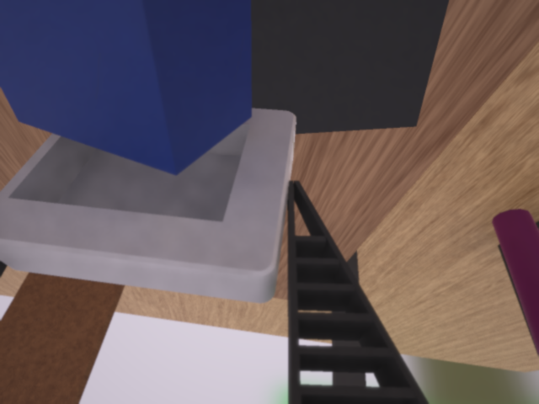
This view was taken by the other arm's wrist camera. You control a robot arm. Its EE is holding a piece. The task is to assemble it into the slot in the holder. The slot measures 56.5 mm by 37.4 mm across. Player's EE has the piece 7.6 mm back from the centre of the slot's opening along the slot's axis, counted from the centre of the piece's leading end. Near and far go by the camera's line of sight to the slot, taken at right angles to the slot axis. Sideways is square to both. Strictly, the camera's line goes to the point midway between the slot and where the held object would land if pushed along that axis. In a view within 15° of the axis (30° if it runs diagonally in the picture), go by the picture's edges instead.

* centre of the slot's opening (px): (141, 157)
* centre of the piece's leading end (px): (139, 120)
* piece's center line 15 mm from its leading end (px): (125, 64)
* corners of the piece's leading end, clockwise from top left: (19, 122), (117, 85), (251, 118), (176, 177)
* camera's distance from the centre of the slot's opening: 9.7 cm
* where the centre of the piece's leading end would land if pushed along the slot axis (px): (148, 141)
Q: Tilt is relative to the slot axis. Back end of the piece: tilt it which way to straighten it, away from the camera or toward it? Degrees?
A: Toward the camera, 9°
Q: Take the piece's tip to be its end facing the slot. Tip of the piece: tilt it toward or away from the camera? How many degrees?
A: Away, 9°
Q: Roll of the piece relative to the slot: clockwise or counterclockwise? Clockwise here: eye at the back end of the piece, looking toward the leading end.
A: clockwise
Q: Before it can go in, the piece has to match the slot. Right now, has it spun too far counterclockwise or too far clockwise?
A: clockwise
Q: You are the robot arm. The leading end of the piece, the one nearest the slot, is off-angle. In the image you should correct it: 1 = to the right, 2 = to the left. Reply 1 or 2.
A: 1
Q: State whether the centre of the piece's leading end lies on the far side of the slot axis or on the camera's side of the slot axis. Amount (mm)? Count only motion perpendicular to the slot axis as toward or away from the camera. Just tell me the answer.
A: 6.0 mm to the far side
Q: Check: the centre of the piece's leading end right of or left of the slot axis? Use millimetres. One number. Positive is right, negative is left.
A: +3.6
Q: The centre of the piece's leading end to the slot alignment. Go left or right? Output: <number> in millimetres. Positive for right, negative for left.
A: -3.6
